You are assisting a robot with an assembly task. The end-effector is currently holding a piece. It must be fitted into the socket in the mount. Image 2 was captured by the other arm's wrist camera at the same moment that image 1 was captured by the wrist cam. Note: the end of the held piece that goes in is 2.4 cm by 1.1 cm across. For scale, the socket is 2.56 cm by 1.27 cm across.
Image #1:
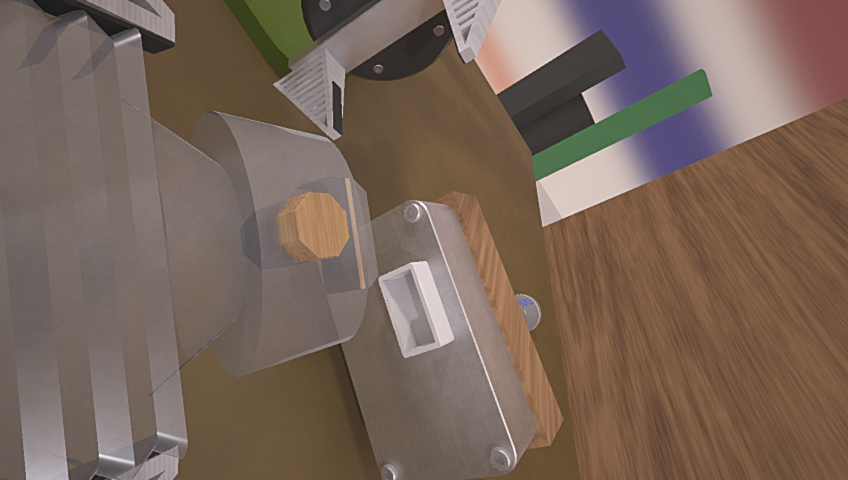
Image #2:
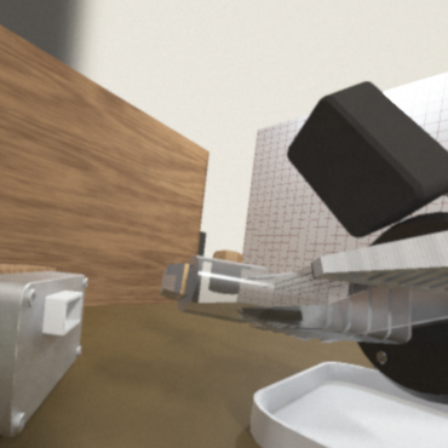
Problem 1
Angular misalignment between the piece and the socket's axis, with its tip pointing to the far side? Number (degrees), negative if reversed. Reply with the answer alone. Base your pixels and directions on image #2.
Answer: -0.7

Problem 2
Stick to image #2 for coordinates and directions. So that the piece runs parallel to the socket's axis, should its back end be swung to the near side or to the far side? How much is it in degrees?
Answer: Near side, 0.7°

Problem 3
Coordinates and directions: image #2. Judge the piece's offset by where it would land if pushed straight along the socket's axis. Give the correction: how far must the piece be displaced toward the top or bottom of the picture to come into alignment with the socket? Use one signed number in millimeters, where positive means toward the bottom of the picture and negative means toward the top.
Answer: +18.1 mm

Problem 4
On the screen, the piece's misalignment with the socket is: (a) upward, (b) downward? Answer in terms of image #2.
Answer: (a) upward

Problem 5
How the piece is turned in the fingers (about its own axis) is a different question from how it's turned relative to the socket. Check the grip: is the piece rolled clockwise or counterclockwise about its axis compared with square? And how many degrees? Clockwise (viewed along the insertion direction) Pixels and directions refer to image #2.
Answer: Counterclockwise, 9.4°

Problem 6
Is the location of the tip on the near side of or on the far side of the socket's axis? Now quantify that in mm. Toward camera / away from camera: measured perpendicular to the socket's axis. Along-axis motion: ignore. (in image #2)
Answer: Near side, 21.1 mm

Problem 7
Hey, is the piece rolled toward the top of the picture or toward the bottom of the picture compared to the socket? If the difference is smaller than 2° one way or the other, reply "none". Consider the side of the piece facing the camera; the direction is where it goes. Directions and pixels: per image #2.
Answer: Up

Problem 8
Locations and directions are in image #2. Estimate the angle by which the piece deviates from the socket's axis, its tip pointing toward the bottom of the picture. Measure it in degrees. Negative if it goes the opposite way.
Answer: -4.0

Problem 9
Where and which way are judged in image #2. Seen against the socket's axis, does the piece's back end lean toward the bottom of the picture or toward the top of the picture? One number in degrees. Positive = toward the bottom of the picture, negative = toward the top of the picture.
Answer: +4.0
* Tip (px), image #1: (358, 236)
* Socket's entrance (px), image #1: (407, 310)
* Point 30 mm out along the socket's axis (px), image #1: (348, 328)
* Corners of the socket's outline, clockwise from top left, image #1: (382, 281), (410, 268), (435, 342), (405, 352)
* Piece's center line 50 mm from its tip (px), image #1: (93, 247)
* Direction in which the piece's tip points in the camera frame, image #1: [0.56, -0.04, 0.83]
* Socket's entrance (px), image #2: (74, 312)
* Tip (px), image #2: (163, 280)
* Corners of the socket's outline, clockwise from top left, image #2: (67, 302), (81, 296), (79, 319), (64, 331)
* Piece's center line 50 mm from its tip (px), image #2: (290, 303)
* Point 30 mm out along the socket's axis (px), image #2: (135, 319)
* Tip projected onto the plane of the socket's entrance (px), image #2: (66, 270)
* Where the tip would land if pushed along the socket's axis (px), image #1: (439, 236)
